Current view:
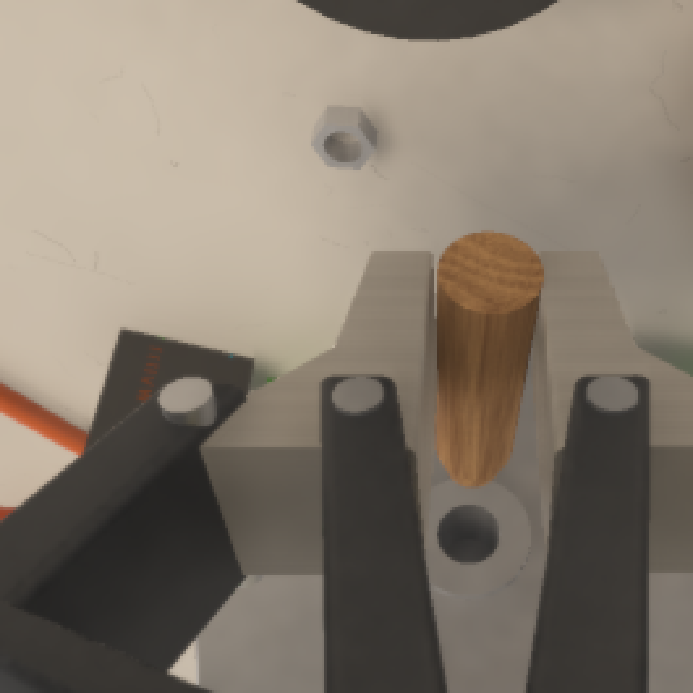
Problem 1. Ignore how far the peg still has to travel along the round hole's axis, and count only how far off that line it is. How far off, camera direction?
2.8 mm too close to the camera.

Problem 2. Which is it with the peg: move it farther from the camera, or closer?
Move it farther from the camera, 2.8 mm.

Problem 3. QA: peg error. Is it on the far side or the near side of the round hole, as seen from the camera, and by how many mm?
Near side, 2.8 mm

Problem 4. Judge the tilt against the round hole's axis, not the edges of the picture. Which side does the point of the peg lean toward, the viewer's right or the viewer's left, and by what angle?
The viewer's left, 2°
